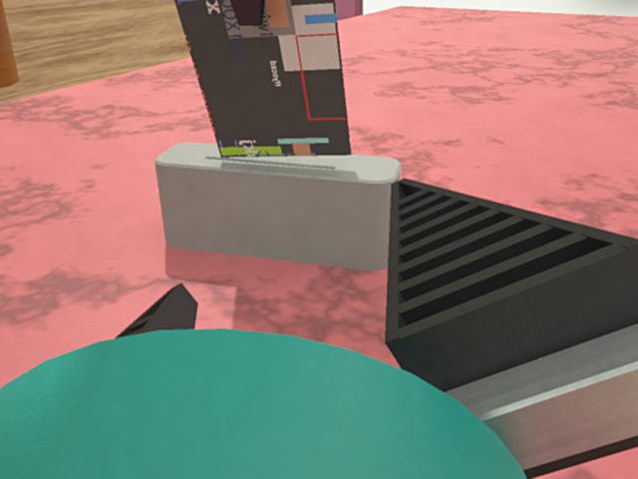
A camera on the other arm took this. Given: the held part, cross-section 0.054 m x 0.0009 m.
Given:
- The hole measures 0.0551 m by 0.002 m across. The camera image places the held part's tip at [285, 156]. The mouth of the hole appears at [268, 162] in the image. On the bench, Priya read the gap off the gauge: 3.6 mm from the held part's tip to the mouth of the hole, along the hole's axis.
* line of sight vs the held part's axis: 54°
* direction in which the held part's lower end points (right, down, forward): [0.13, 0.70, 0.70]
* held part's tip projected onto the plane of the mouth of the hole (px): [285, 164]
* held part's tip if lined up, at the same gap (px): [268, 154]
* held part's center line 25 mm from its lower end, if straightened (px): [283, 93]
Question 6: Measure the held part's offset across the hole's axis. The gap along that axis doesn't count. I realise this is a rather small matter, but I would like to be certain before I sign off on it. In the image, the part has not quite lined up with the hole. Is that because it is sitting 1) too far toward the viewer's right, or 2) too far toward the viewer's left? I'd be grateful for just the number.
1
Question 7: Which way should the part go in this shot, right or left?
It should go left.
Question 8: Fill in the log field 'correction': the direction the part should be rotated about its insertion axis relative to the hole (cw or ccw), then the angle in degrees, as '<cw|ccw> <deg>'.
cw 5
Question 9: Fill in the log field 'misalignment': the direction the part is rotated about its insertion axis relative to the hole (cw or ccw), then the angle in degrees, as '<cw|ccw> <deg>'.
ccw 5
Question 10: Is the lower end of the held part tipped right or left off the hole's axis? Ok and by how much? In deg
8° right
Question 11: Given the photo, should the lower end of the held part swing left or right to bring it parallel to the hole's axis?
left
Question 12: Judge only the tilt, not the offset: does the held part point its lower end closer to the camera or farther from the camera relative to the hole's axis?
farther
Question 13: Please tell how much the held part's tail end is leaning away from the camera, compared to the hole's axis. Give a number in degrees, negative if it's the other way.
-18
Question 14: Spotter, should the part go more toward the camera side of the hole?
No
